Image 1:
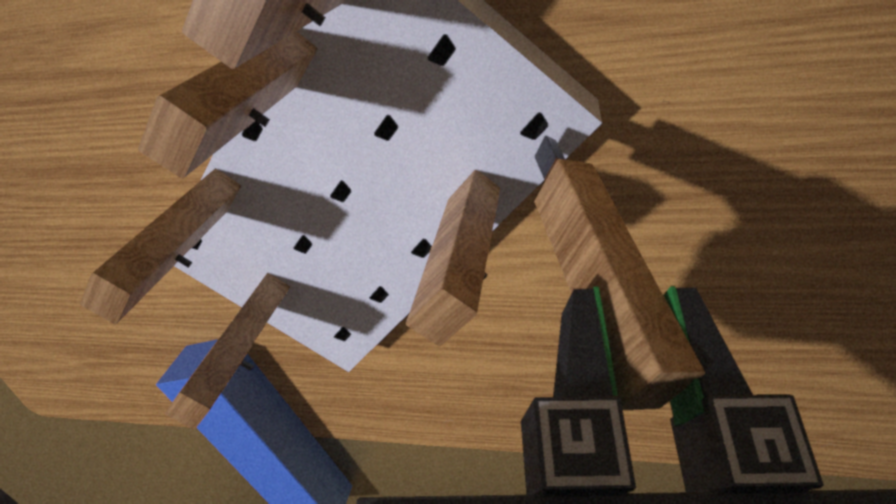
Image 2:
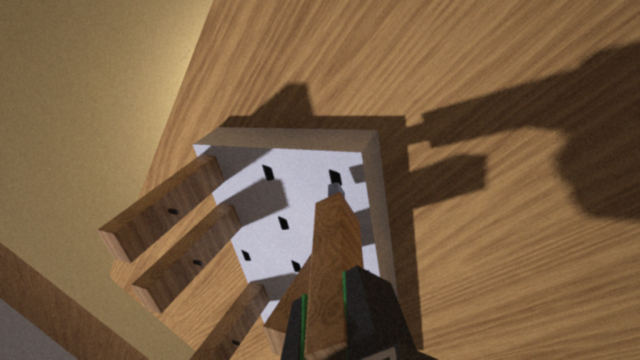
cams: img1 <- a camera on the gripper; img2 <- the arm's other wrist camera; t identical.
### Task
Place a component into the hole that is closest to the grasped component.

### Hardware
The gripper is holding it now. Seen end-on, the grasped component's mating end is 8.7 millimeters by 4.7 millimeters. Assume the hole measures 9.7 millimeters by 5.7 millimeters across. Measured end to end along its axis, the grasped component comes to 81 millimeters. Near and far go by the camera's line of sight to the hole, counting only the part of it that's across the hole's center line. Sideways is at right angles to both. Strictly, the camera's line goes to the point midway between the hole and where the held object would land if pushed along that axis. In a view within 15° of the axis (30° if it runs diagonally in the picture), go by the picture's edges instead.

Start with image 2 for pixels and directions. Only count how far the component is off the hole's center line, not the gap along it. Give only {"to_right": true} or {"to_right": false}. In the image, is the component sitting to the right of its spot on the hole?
{"to_right": true}

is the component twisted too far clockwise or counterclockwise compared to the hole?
counterclockwise

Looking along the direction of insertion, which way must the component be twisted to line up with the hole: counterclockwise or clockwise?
clockwise

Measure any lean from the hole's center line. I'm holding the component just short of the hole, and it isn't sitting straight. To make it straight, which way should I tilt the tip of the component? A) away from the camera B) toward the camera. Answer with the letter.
B

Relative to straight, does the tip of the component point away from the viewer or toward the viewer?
away

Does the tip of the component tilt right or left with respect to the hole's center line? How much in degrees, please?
left, 18.5°

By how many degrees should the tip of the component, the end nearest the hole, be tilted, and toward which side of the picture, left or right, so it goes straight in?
18.5° to the right

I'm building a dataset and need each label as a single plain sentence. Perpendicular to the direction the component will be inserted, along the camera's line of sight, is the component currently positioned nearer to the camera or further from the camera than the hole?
It is positioned nearer to the camera.

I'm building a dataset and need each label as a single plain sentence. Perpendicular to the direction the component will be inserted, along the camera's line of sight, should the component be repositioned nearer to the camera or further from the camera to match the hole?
It should be repositioned further from the camera.
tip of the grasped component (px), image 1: (545, 147)
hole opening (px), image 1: (535, 127)
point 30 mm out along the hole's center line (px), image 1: (531, 170)
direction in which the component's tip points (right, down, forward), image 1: [-0.17, -0.75, 0.64]
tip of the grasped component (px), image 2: (337, 189)
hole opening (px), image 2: (335, 178)
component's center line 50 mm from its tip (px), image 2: (338, 274)
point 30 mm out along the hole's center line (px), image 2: (305, 218)
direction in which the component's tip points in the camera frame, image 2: [0.03, -0.51, 0.86]
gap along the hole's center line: 0.84 cm
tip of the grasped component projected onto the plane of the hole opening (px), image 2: (344, 179)
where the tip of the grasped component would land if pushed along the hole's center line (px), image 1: (546, 136)
